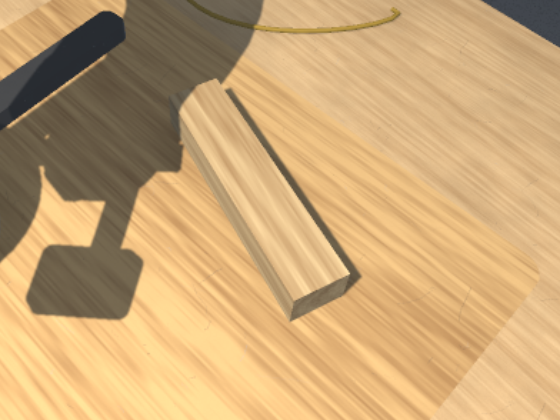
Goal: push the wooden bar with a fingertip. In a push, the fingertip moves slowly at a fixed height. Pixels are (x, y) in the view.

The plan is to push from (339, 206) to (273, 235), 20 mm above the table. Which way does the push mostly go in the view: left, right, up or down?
left

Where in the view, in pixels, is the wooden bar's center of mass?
(249, 189)

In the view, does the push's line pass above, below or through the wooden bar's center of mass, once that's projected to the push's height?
Below it

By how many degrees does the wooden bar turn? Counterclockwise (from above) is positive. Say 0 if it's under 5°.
-20
